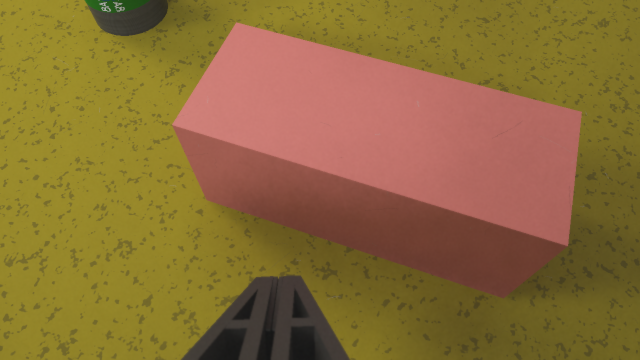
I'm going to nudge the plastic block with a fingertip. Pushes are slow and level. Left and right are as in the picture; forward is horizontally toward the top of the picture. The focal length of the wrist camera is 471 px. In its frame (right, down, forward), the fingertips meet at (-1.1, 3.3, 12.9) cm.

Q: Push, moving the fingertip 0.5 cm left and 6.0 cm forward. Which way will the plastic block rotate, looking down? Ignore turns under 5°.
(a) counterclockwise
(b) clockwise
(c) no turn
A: b

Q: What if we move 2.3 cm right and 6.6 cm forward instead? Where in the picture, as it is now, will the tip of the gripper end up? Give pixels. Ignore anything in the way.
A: (354, 110)

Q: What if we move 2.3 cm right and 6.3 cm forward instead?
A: (356, 116)

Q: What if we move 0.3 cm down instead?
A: (280, 304)

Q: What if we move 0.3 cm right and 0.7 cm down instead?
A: (290, 308)
